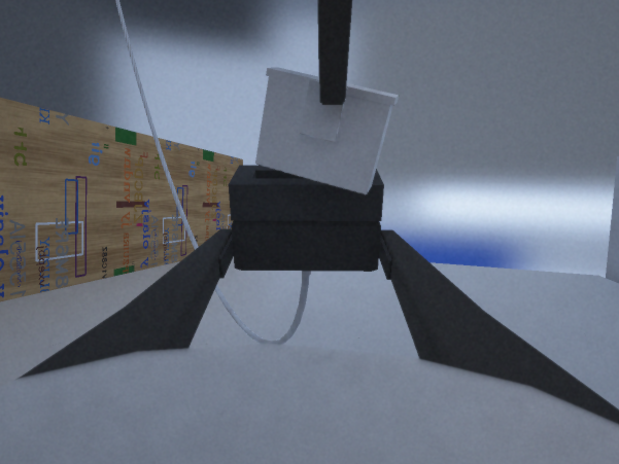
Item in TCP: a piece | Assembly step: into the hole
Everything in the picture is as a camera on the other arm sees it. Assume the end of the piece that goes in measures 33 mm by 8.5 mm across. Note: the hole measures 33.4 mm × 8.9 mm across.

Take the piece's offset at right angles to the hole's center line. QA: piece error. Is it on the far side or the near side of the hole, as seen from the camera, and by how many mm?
Near side, 13 mm
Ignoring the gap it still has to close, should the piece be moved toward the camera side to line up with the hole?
No
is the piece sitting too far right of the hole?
yes
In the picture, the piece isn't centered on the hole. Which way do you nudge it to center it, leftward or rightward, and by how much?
Leftward, 2 mm
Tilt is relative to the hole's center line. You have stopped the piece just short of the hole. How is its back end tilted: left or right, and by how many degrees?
Right, 11°
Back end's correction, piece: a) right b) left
b
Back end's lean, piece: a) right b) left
a
